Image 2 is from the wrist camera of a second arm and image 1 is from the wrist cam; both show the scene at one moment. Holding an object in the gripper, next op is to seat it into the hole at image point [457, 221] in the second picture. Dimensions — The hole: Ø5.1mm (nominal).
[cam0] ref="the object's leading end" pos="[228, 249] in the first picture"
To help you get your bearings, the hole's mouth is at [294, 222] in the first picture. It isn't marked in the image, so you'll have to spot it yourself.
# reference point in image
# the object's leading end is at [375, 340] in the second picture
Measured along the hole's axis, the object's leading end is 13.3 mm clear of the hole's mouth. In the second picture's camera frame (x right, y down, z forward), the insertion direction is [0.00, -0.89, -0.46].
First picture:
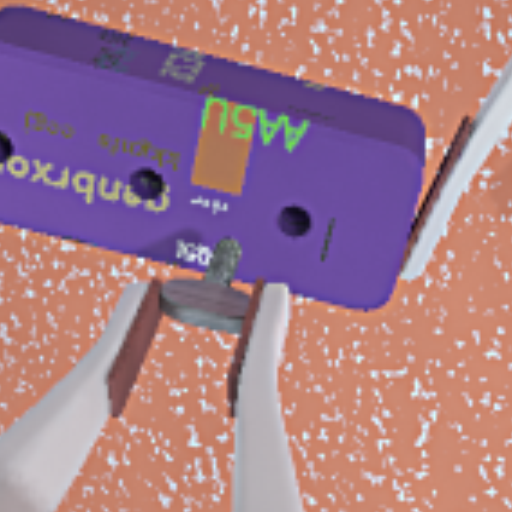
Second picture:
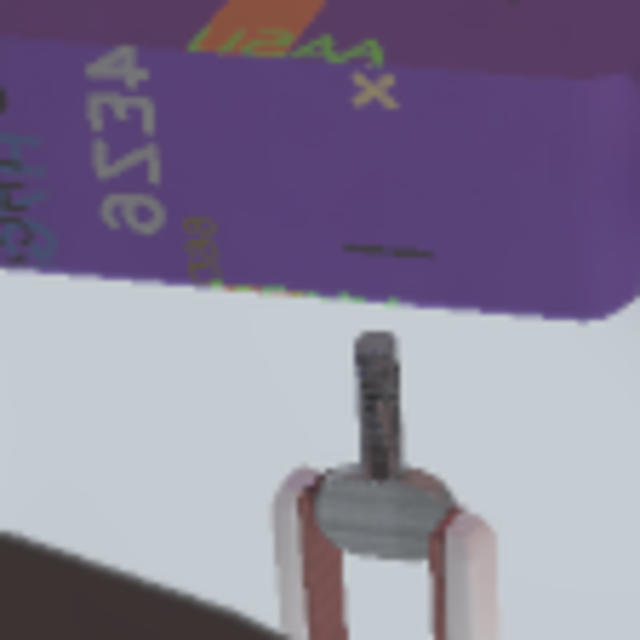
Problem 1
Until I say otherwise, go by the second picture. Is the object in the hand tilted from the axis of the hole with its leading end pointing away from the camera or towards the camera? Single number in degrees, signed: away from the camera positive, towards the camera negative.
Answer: 0
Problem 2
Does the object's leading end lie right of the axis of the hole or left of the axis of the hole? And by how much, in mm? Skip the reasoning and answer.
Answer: Left, 8 mm
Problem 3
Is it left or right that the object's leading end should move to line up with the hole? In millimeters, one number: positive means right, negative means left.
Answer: 8
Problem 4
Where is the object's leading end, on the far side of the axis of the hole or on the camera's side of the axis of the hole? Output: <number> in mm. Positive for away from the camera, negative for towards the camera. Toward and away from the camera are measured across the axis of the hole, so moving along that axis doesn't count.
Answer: 3
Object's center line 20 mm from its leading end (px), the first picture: [207, 308]
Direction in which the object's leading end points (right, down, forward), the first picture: [0.00, -0.47, 0.88]
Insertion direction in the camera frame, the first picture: [0.00, -0.47, 0.88]
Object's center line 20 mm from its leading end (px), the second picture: [386, 524]
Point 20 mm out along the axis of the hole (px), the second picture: [464, 419]
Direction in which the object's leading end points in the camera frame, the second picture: [0.00, -0.89, -0.46]
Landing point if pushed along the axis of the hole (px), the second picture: [367, 208]
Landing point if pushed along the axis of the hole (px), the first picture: [240, 215]
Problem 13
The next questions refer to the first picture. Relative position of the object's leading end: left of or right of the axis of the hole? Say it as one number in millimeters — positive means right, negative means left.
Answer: -8
